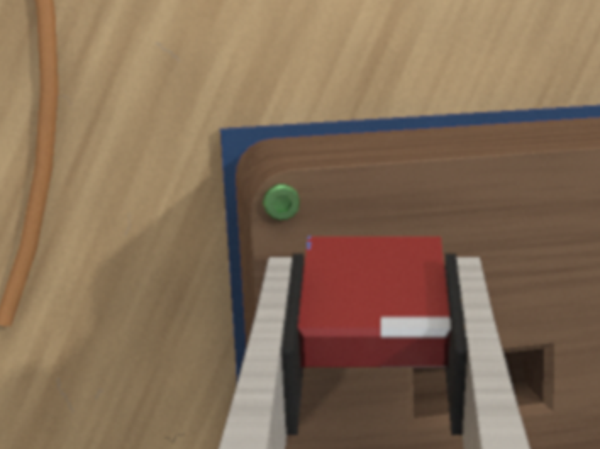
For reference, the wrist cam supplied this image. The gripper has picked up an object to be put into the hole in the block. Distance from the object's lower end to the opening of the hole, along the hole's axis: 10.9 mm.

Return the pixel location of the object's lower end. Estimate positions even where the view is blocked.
[374, 251]
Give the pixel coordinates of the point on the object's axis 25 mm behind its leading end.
[374, 346]
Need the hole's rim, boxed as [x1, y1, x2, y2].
[414, 351, 546, 421]
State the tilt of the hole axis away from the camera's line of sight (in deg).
29°
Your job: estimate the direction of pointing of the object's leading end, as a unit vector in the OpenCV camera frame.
[0.00, -0.51, 0.86]
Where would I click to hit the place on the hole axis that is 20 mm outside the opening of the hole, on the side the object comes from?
[517, 431]
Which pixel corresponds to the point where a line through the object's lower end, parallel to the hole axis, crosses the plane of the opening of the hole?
[361, 235]
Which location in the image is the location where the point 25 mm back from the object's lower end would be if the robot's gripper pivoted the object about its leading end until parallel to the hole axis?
[409, 296]
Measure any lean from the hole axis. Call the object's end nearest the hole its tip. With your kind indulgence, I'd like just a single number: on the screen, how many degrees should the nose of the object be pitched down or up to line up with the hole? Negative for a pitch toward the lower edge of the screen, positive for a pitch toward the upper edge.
-18°
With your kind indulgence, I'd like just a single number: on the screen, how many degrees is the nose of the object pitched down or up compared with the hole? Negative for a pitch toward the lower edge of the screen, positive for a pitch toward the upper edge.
+18°
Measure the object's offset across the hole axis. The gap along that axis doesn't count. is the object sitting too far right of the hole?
no
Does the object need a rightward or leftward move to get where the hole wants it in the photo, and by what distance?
Rightward, 23 mm
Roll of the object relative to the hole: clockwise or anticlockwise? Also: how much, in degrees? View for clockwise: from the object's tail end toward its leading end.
0°
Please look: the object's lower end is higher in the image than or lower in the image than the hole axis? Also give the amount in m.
higher, 0.030 m
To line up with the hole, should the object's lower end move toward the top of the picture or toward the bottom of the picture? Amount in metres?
down, 0.030 m
